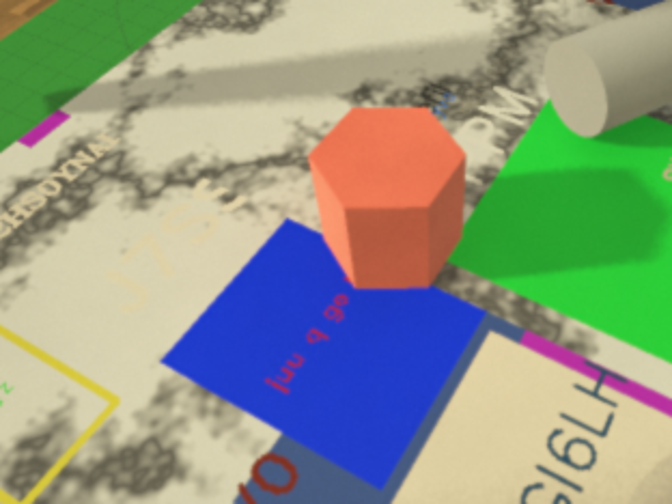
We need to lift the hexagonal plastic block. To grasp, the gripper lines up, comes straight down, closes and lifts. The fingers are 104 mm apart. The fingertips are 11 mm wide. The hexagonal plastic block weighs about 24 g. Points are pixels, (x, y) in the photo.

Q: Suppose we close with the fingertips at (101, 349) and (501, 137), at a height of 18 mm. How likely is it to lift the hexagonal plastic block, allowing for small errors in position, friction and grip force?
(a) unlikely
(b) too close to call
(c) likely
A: c
